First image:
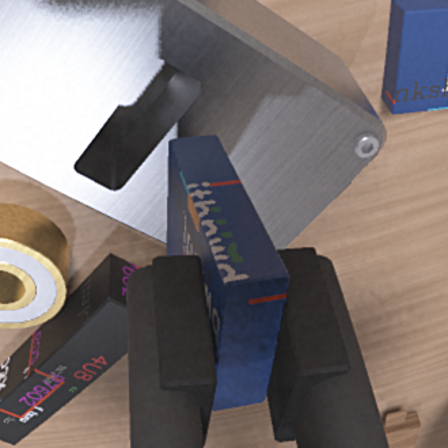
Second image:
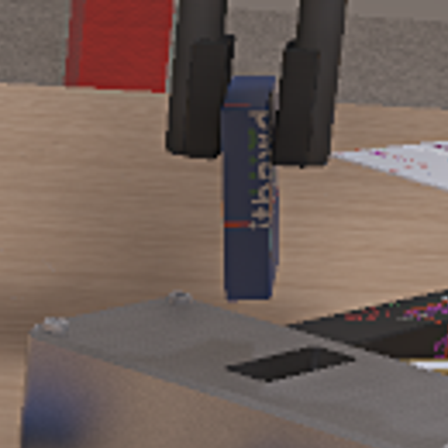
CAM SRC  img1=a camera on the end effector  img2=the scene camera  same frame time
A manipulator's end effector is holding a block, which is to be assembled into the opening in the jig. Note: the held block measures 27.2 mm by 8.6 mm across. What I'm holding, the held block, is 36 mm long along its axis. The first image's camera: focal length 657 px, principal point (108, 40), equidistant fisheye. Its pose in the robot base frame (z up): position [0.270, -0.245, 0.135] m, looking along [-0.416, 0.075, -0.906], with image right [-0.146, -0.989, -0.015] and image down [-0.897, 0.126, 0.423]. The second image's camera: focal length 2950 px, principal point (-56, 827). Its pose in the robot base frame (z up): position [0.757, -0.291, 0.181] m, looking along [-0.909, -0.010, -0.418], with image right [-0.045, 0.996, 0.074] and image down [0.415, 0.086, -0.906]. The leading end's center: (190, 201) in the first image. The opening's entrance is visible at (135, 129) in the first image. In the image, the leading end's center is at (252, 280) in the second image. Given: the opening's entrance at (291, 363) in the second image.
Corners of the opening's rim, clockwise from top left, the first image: (155, 55), (206, 85), (117, 194), (68, 169)
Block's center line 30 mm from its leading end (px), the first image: (236, 319)
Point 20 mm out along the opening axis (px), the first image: (137, 195)
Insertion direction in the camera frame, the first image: [0.02, -0.42, 0.91]
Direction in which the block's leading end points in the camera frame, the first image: [-0.12, -0.37, 0.92]
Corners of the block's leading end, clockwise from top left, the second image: (235, 260), (279, 259), (270, 300), (224, 301)
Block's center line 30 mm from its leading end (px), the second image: (249, 124)
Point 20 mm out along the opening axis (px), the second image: (304, 261)
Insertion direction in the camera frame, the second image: [-0.07, 0.91, 0.42]
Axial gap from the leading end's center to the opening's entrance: 13.6 mm
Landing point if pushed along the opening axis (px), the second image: (244, 348)
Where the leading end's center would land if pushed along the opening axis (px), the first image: (184, 157)

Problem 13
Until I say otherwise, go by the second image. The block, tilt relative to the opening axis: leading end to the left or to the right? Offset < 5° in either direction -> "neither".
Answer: Right

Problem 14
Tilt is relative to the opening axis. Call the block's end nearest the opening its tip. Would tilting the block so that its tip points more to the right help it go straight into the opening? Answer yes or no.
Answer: no

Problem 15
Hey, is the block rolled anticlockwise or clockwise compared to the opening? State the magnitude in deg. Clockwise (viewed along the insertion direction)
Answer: Anticlockwise, 34°

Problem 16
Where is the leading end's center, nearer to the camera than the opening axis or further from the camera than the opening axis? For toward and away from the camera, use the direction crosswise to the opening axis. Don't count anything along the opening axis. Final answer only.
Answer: Further

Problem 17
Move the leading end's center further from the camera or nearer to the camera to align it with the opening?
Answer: Nearer

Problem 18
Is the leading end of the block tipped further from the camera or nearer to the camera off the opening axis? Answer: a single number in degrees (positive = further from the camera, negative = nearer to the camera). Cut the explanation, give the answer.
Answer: 3

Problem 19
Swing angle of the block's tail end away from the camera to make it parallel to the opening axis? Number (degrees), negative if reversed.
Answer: 3
